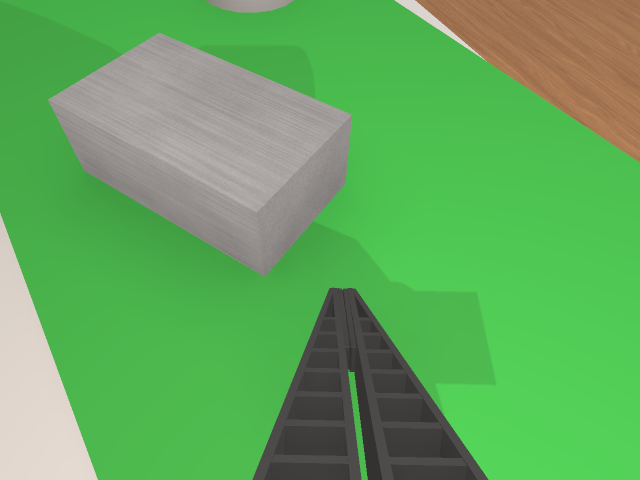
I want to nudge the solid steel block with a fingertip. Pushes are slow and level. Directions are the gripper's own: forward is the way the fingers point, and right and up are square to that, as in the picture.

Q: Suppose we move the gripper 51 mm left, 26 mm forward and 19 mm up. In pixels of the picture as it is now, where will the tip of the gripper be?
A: [203, 218]

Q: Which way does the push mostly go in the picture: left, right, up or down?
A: left

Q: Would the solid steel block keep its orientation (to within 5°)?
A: No
